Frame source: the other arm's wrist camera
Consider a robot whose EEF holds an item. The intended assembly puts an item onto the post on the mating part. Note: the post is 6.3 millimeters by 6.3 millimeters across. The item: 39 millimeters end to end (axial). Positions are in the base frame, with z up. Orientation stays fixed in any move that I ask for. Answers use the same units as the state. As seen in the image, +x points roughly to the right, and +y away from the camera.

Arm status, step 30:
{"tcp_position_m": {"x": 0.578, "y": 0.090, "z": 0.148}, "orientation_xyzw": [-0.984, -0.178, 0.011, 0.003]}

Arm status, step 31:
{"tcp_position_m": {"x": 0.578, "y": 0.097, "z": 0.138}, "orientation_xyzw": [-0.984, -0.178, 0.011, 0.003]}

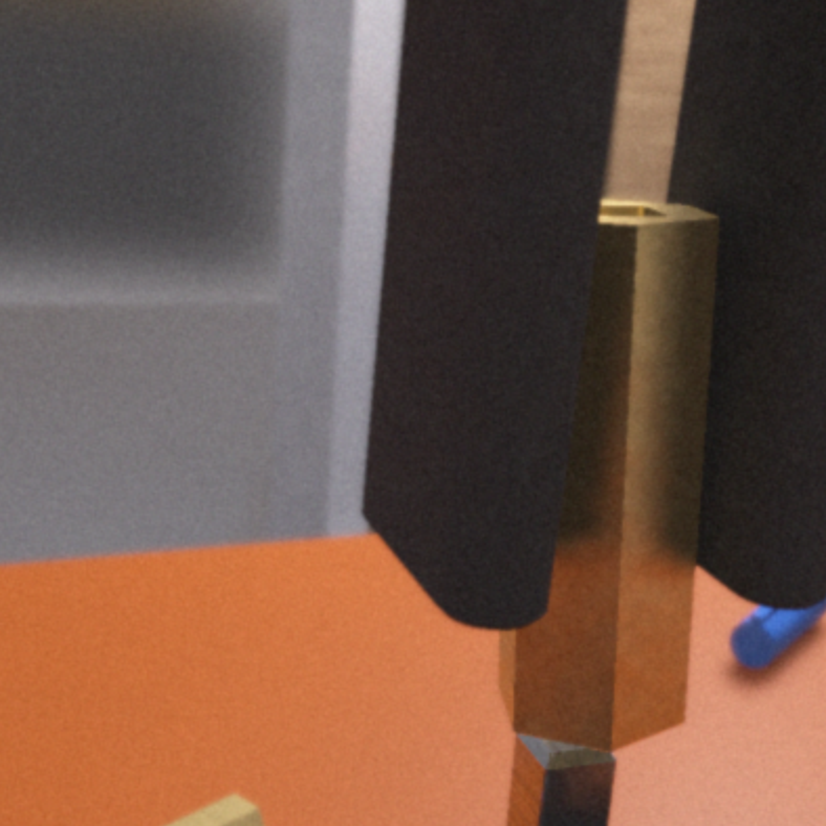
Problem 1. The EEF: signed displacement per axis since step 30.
{"x": 0.000, "y": 0.007, "z": -0.010}
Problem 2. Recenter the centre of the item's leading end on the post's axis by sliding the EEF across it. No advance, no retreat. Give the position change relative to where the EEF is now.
{"x": -0.001, "y": 0.000, "z": 0.000}
